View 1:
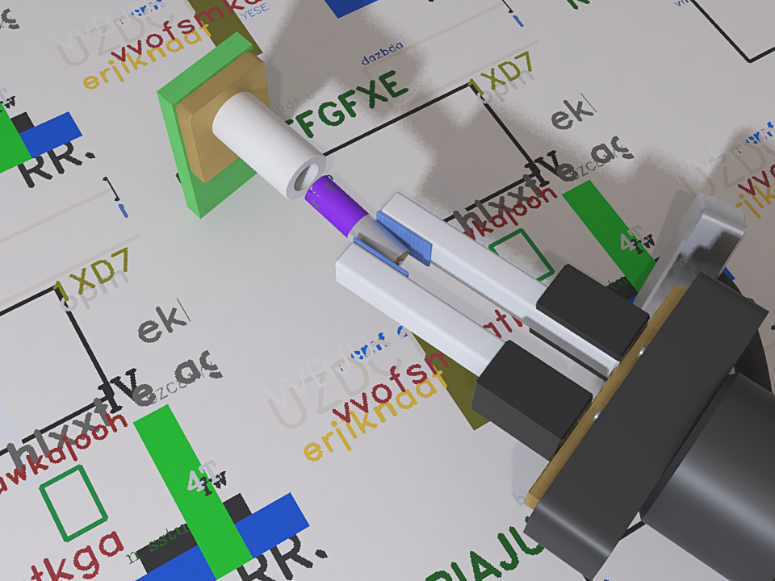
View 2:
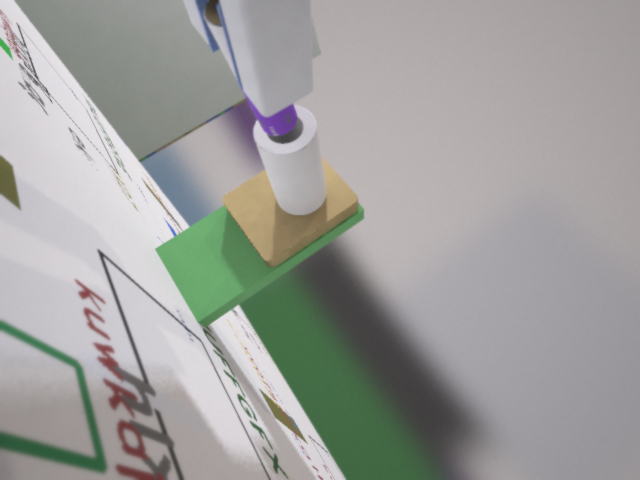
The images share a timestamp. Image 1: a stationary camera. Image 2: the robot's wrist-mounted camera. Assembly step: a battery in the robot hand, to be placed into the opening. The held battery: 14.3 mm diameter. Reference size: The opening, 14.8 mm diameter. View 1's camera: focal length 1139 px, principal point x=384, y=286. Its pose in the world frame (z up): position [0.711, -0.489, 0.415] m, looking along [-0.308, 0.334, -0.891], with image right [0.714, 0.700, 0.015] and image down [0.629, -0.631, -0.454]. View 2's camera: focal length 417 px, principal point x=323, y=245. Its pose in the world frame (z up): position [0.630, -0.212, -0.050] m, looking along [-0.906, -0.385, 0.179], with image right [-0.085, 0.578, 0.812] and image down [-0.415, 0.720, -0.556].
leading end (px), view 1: x=315, y=187
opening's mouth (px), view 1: x=306, y=177
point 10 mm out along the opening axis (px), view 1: x=322, y=191
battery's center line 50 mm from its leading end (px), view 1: x=398, y=262
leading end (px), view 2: x=279, y=120
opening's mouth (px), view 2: x=284, y=128
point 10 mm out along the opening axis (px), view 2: x=280, y=110
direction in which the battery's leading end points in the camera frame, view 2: [0.17, 0.33, 0.93]
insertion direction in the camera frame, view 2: [0.09, 0.42, 0.91]
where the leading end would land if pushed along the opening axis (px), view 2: x=281, y=130
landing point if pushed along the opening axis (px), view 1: x=306, y=179
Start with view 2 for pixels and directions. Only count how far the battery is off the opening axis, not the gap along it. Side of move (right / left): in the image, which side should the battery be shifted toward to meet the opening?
Right
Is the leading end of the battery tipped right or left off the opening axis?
right
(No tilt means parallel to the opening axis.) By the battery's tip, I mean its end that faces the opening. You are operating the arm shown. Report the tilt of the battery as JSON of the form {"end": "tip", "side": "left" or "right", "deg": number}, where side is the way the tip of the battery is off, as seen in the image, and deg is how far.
{"end": "tip", "side": "right", "deg": 6}
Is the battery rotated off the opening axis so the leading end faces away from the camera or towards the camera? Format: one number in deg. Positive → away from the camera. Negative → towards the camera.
4
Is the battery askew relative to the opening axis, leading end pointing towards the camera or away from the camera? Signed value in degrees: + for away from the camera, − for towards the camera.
4
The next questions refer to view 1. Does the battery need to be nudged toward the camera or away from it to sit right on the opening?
Toward it
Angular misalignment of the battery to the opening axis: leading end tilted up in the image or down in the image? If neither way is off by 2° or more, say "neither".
neither
